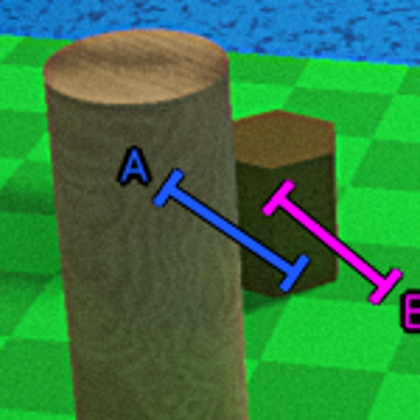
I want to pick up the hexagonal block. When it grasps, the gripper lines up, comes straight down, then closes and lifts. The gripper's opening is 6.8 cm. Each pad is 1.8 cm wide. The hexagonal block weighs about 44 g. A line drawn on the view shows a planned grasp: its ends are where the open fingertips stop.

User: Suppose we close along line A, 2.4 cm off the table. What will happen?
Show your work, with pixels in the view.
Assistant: Open fingertips: (168, 188) and (294, 273)
Way in: clear.
The fingers overlap it by 2.0 cm from their tips.
They only catch its edge, so the first finger pushes it aside.
Answer: A finger catches its edge, and pushes it aside.
